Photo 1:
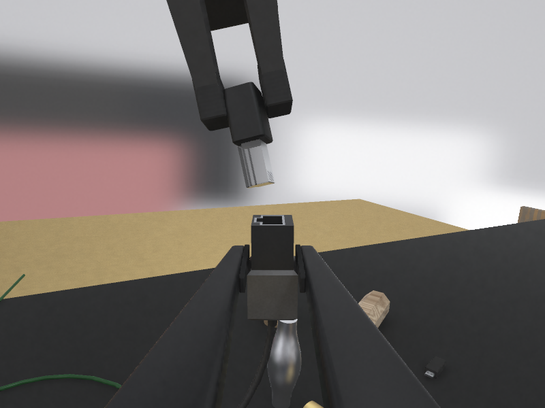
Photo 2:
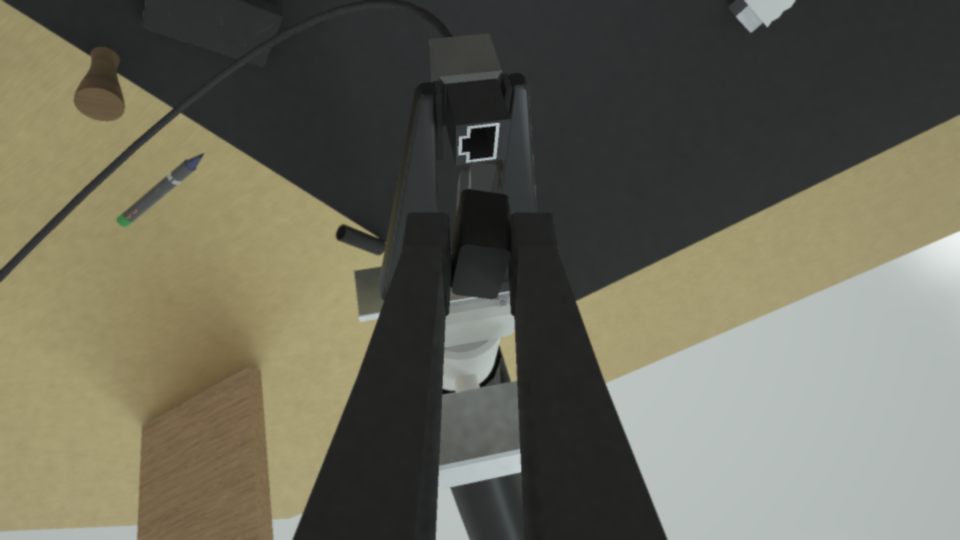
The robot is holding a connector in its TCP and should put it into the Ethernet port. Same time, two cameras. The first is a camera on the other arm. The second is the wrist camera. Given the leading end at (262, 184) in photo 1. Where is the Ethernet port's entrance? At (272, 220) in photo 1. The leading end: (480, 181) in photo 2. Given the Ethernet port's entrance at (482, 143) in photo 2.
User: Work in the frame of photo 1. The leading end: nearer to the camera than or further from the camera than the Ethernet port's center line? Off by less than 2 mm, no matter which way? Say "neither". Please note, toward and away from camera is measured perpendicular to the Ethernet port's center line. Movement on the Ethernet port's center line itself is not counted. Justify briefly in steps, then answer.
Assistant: Photo 1: leading end at (262, 184), Ethernet port at (272, 220)
Photo 2: leading end at (480, 181), Ethernet port at (482, 143)
Let g be the gap along the axis, d the offset away from photo 1's camera, and s the offset to the right in photo 1
s ≈ -3.3 mm
In photo 1 it looks 12.4 mm out along the axis: 0.97 g + 0.25 d = 12.4
In photo 2 it looks 9.0 mm out along the axis: 0.74 g - 0.66 d + 0.16 s = 9.0
Solving: g = 12.8 mm, d = -0.1 mm
=> neither
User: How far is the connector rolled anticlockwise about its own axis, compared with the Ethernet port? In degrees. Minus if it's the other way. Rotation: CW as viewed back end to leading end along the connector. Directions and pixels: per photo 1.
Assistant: -9
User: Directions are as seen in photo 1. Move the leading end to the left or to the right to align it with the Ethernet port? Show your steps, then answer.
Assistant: Leading end at (262, 184), Ethernet port at (272, 220)
Gap along the axis ≈ 12.8 mm
Pushed straight in, it lands at (263, 220)
Its miss has a component of 9.3 px to the left
Scale that way ≈ 2.8 px/mm
Offset = 9.3 / 2.8 = 3.3 mm
=> Right
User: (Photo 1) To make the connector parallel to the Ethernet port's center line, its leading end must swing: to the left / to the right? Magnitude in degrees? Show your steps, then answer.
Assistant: Leading end at (262, 184)
30 mm back along its center line: (245, 101)
If it were straight, that would be at (262, 96)
The difference has a component of 18.1 px to the left
At about 2.92 px/mm, that's 18.1 / 2.92 = 6.2 mm
Its back end leans asin(6.2 / 30) = 12° that way, so its leading end points to the right
=> Left, 12°
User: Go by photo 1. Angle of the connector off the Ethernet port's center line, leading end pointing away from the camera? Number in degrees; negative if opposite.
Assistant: -14
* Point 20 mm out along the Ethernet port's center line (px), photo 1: (272, 164)
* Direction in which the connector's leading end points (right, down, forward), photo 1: [0.21, 0.98, -0.03]
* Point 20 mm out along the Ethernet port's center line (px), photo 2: (498, 200)
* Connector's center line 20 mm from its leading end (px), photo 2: (480, 231)
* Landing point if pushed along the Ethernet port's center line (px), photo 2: (470, 145)
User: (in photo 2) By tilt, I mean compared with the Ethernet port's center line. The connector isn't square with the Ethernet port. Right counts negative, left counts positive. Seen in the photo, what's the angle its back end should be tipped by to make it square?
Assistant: -9°
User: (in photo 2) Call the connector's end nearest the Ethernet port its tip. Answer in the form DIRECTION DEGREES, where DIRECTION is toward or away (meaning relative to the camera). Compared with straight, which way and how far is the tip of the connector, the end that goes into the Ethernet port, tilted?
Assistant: away 16
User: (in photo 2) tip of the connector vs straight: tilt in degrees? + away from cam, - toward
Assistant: +16°
